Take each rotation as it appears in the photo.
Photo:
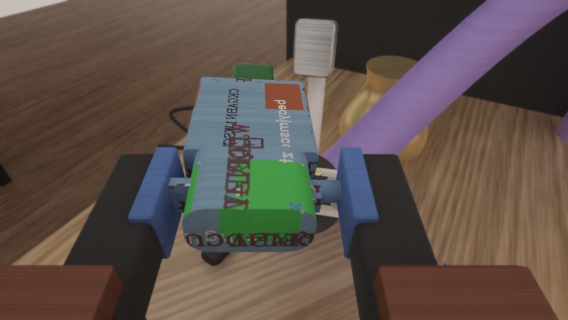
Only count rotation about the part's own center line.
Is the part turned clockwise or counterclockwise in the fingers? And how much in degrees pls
Clockwise, 5 degrees
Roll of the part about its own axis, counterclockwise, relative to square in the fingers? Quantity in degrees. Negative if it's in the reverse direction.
-5
